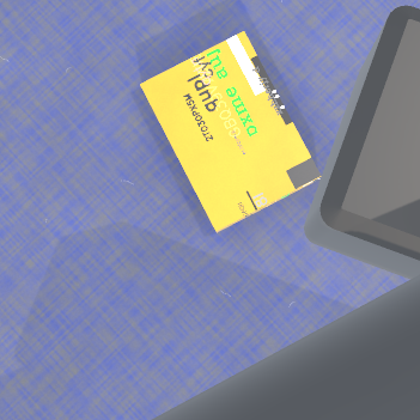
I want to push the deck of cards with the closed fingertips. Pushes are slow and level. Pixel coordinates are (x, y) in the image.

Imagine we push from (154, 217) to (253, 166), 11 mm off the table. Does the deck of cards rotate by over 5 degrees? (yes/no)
yes

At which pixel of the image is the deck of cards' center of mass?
(230, 132)
